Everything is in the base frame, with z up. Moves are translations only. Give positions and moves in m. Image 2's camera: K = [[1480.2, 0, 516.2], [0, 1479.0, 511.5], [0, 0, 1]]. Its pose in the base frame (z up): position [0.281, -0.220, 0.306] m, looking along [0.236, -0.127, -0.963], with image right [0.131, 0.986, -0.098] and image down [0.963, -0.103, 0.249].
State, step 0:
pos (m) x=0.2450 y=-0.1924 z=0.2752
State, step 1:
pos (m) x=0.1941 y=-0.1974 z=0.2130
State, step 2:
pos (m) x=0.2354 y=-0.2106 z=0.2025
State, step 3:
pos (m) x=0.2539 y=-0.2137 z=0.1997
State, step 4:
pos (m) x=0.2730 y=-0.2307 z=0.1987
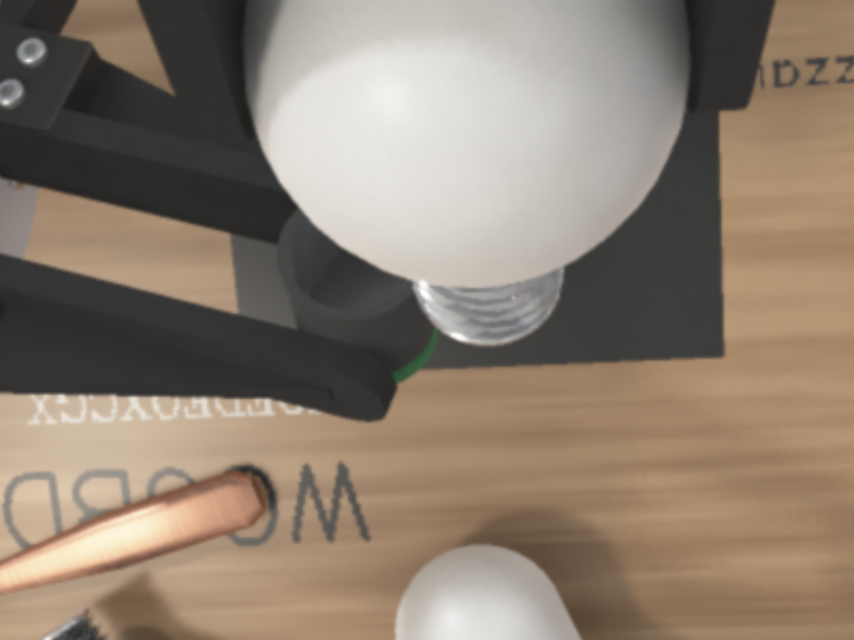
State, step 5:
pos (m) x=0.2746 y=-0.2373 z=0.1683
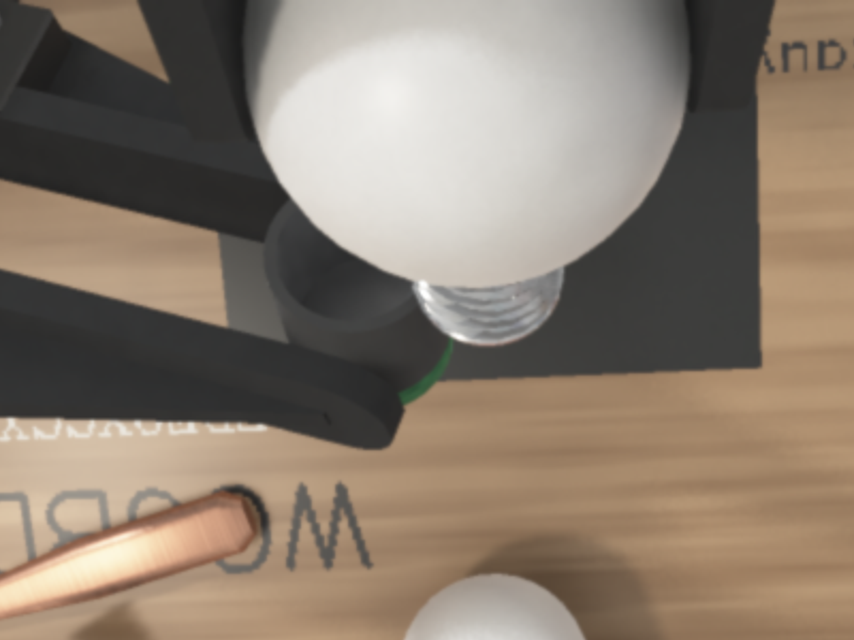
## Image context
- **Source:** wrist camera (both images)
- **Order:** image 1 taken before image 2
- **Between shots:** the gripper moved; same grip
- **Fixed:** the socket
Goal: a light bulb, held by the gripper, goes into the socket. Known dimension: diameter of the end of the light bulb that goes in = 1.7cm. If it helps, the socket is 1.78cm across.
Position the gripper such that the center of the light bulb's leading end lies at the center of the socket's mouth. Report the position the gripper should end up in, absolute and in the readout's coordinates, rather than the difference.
x=0.2694 y=-0.2527 z=0.1660
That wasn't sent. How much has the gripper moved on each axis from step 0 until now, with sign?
x=0.0296 y=-0.0449 z=-0.1069
